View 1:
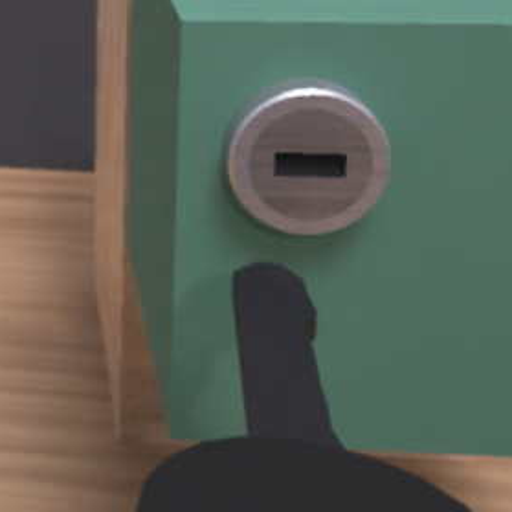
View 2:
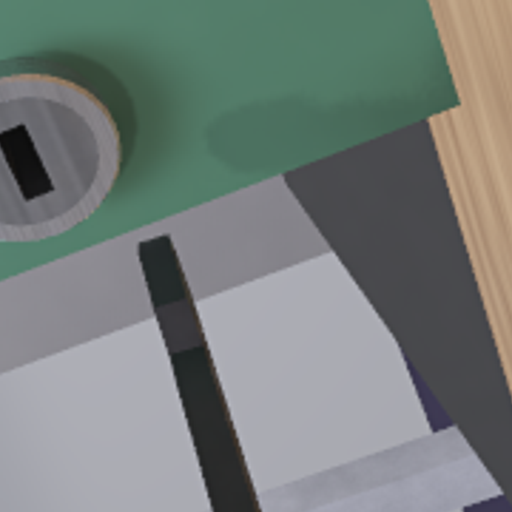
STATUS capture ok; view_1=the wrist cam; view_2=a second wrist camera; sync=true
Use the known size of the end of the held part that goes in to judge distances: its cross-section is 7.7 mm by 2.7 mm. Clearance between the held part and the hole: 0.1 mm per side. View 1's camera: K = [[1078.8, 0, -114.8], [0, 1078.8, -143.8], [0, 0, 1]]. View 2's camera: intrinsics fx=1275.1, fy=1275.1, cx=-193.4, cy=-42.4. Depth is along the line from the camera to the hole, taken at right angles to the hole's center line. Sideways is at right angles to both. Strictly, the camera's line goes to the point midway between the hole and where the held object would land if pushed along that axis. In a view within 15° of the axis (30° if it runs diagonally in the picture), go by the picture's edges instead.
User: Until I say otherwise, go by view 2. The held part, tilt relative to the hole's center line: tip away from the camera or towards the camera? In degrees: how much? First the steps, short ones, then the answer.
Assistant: If it were straight, the held part would be seen about 38° from end-on
It's seen about 47° from end-on
Its tail end leans 47 - 38 = 9° away from the camera, so its tip points towards the camera
Final answer: towards, 9°
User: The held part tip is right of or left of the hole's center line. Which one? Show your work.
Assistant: Tip at [156, 247], hole at [24, 162]
Gap along the axis ≈ 9.7 mm
Pushed straight in, it lands at [129, 186]
Its miss has a component of 90.1 px right
Scale that way ≈ 10.9 px/mm
Offset = 90.1 / 10.9 = 8.3 mm
Final answer: right
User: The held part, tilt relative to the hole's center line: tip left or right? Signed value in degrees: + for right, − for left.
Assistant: 5
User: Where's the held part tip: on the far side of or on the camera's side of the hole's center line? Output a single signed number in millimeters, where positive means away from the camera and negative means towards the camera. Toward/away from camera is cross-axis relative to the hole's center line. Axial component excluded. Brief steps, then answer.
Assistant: View 2: tip at [156, 247], hole at [24, 162]
View 1: tip at [268, 274], hole at [310, 164]
Let g be the gap along the axis, d the offset away from view 2's camera, and s the offset to the right in view 2
s ≈ 8.3 mm
In view 2 it looks 9.9 mm out along the axis: 0.54 g + 0.84 d - 0.05 s = 9.9
In view 1 it looks 7.8 mm out along the axis: 0.5 g - 0.49 d + 0.72 s = 7.8
Solving: g = 9.6 mm, d = 6.1 mm
Final answer: 6.1
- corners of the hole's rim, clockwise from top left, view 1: [274, 151], [346, 153], [345, 178], [273, 176]
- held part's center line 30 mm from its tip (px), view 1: [301, 451]
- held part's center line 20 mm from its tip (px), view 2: [217, 446]
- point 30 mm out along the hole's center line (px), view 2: [93, 386]
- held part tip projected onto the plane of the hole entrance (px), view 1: [248, 227]
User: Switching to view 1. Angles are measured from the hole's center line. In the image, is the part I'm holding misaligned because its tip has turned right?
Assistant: Yes
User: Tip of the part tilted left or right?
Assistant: Right
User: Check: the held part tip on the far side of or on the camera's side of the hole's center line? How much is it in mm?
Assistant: far side, 4.1 mm
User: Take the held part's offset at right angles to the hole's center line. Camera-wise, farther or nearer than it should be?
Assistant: Farther
